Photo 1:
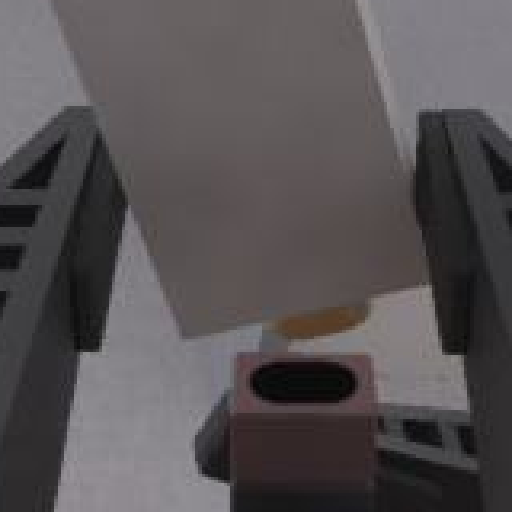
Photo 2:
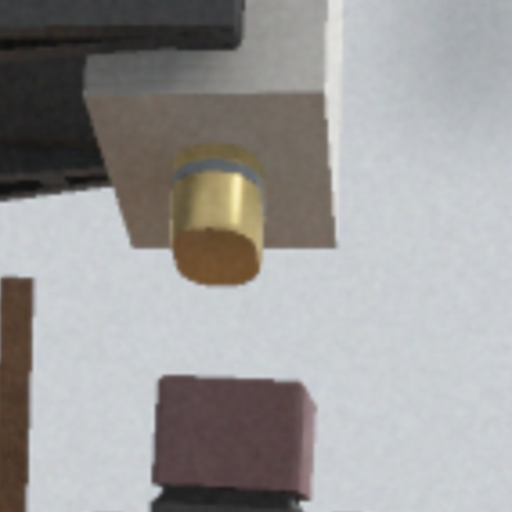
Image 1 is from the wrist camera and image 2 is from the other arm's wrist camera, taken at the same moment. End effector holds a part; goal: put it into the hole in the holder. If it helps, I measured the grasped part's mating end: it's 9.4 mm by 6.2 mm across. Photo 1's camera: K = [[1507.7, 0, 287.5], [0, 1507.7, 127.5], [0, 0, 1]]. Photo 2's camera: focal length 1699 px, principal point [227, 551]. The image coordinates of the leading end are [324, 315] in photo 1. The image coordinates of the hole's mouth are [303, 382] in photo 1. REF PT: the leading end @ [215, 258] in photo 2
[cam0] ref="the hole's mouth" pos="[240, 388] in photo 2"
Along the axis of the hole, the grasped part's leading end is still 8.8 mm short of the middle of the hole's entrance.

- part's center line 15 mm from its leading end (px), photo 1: [278, 175]
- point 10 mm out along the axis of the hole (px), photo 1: [305, 290]
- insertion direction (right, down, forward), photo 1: [-0.01, 0.89, 0.45]
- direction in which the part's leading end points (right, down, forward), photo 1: [0.27, 0.84, 0.48]
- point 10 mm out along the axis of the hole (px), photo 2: [249, 247]
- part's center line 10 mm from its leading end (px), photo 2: [222, 132]
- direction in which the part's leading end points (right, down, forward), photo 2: [-0.04, 0.95, -0.30]
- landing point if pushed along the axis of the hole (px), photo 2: [208, 384]
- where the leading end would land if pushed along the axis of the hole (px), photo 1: [321, 396]

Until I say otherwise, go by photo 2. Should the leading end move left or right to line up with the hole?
right

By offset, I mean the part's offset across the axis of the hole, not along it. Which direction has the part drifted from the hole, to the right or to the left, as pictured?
It has drifted to the left.

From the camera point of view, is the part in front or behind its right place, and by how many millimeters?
In front, 1.4 mm

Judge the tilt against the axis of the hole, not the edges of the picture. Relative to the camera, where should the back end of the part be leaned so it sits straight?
Toward the camera

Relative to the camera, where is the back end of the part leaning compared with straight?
Away from the camera

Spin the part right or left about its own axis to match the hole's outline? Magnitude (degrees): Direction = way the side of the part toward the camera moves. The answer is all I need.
0°

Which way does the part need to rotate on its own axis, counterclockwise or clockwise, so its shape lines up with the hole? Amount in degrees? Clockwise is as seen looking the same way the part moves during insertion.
0°
